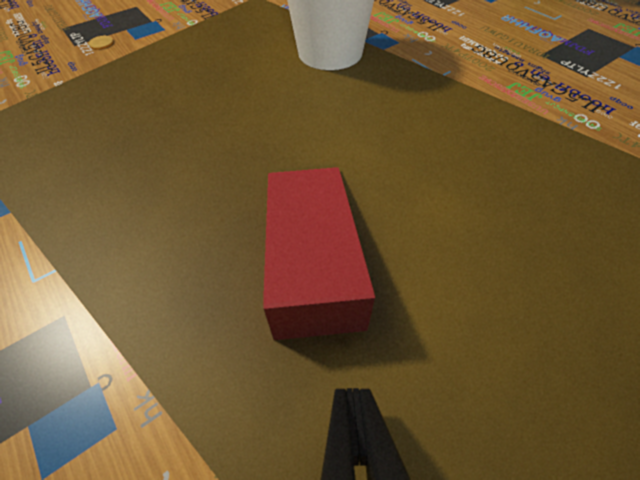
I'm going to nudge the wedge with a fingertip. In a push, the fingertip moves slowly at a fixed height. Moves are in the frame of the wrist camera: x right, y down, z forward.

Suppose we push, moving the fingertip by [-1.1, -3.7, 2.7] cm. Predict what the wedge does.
It slides along with almost no turn.
